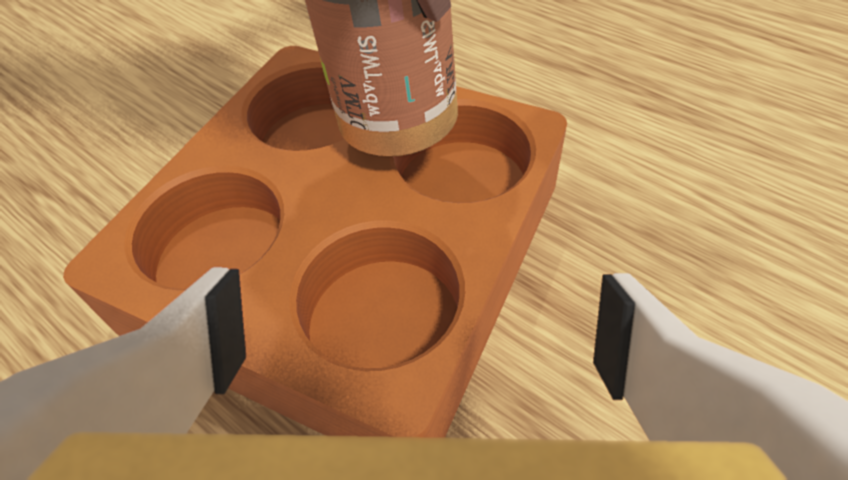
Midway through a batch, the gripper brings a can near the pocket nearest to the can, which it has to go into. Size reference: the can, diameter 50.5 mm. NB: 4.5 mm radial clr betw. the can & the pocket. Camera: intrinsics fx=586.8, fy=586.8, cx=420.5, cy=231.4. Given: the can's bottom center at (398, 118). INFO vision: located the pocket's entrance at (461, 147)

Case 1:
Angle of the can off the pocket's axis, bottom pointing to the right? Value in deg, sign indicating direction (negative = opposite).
3

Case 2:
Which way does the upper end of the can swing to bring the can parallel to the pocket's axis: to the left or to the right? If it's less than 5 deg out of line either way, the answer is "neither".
neither
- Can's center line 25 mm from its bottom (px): (390, 68)
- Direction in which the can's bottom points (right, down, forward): [0.10, 0.64, 0.76]

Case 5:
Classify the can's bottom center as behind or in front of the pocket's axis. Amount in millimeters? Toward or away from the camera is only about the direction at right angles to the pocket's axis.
6.6 mm behind

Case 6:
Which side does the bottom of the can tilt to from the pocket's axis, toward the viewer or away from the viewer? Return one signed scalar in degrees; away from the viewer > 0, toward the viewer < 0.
-3
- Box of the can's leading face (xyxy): [344, 85, 453, 156]
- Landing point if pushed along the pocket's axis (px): (400, 140)
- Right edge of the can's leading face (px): (453, 113)
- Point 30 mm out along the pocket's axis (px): (461, 91)
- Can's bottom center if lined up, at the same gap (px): (461, 125)
